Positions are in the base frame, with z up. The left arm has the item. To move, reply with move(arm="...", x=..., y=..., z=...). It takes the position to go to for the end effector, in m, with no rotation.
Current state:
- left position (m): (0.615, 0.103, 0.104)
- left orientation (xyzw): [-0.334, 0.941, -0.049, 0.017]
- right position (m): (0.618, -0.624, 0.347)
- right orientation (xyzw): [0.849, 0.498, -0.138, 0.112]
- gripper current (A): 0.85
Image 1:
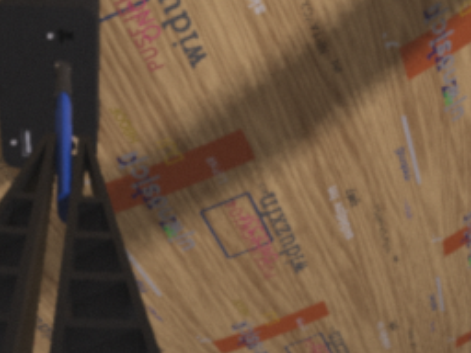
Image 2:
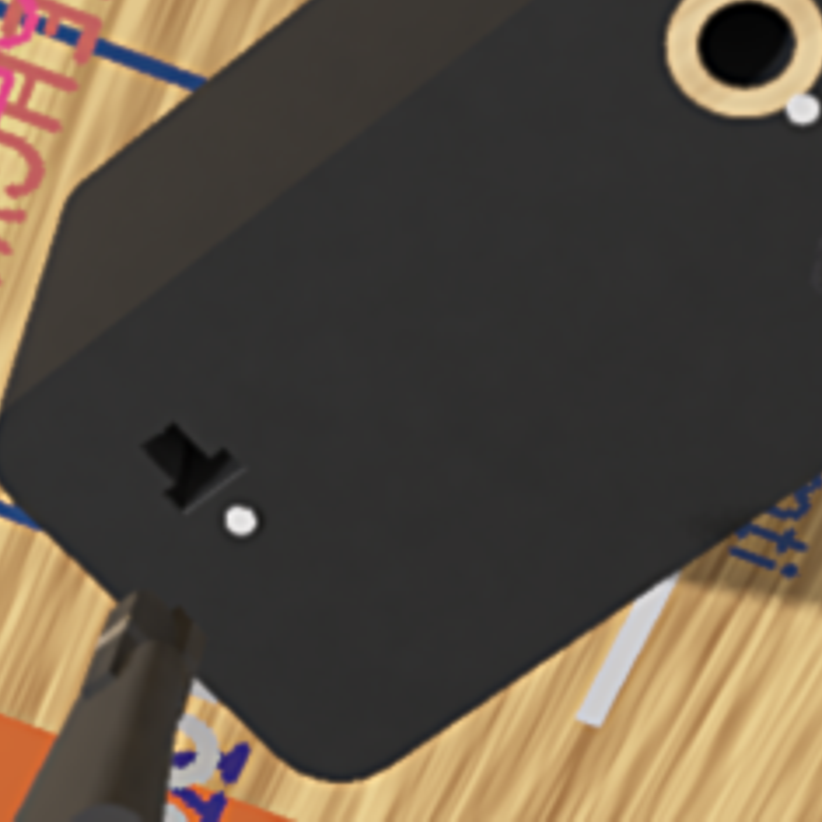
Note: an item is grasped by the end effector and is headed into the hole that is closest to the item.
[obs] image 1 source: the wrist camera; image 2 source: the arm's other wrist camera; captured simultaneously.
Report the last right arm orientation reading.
[0.849, 0.498, -0.138, 0.112]
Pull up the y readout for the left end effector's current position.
0.103 m
